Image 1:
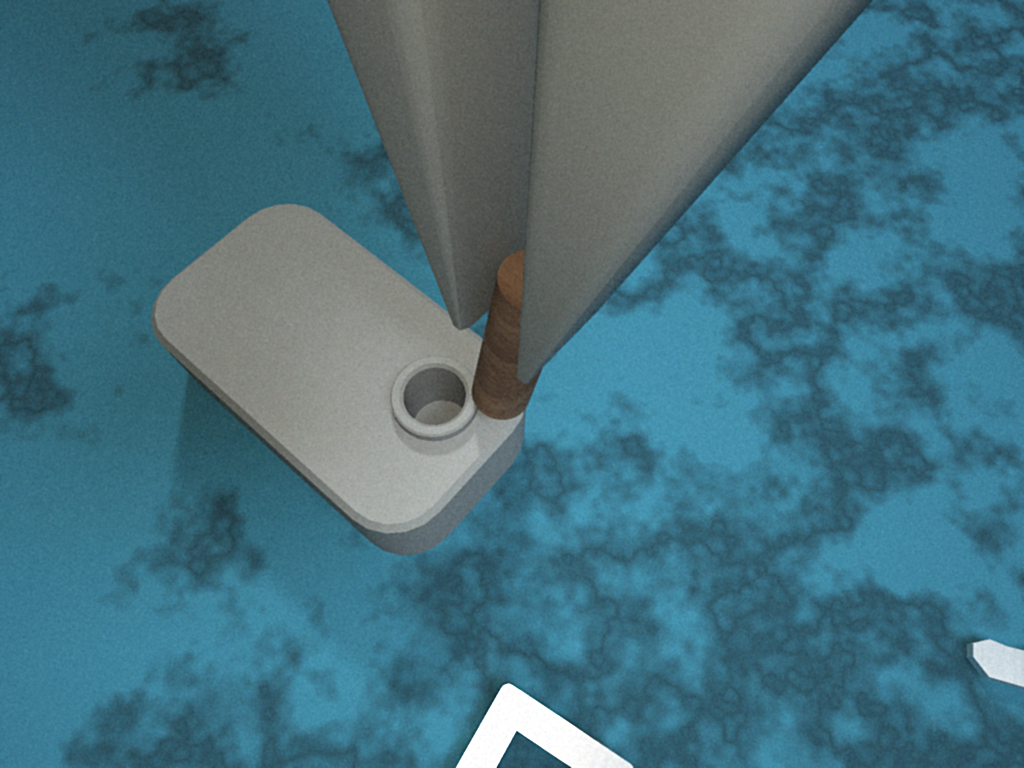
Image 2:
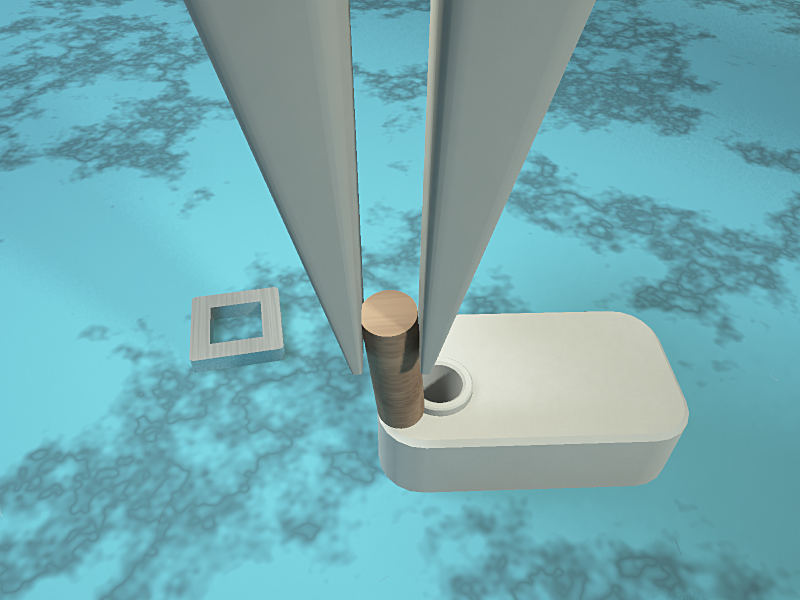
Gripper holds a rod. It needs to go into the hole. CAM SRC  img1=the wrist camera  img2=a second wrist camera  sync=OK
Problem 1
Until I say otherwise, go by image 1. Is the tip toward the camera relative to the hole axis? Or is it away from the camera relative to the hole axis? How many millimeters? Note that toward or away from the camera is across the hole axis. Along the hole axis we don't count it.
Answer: Toward, 1.8 mm

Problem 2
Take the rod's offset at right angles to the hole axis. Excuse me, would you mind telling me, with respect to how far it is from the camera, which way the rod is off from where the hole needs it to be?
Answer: Too near the camera

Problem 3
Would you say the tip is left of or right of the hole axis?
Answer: Right

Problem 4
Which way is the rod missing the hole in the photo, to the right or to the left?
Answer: It's missing it to the right.

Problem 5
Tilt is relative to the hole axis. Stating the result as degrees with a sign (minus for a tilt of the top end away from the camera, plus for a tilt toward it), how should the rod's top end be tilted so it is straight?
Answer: +2°

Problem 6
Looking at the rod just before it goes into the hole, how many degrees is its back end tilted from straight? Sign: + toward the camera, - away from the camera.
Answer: -2°
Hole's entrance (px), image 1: (434, 394)
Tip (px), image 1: (500, 392)
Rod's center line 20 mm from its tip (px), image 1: (517, 339)
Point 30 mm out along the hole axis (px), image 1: (416, 316)
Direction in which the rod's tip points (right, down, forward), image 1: [-0.15, 0.45, 0.88]
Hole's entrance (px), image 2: (438, 381)
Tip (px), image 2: (400, 407)
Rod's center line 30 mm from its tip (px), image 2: (391, 333)
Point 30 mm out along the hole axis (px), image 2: (445, 293)
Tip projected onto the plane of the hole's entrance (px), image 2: (400, 409)
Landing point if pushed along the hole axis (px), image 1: (500, 395)

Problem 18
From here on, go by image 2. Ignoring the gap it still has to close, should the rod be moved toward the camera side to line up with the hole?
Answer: No
